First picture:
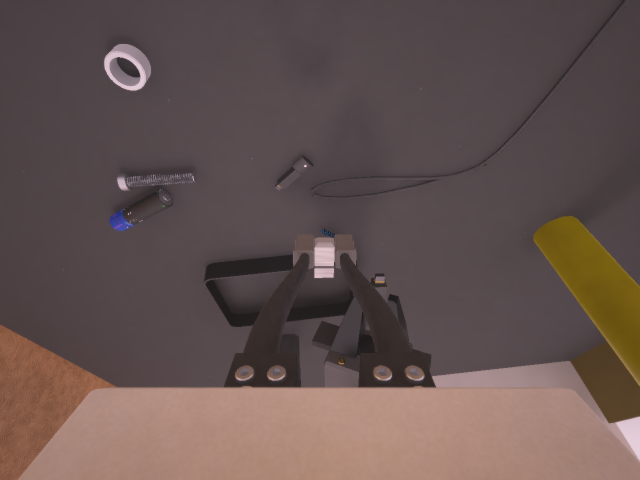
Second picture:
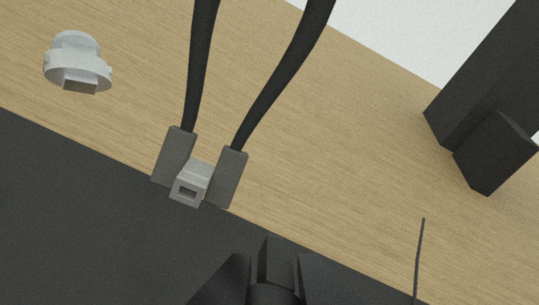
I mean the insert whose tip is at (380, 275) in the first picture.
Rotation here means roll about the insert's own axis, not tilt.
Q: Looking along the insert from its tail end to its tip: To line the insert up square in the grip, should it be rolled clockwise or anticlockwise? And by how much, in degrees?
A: 22.6° anticlockwise
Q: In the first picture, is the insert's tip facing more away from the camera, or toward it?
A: Toward
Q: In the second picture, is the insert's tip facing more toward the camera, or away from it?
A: Away
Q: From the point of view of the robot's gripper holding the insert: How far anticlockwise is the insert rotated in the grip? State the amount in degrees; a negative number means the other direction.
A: -22.6
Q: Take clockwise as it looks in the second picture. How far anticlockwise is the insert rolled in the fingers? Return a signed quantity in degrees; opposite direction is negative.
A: -22.6
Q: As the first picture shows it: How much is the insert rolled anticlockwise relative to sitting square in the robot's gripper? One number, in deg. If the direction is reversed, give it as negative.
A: +22.6
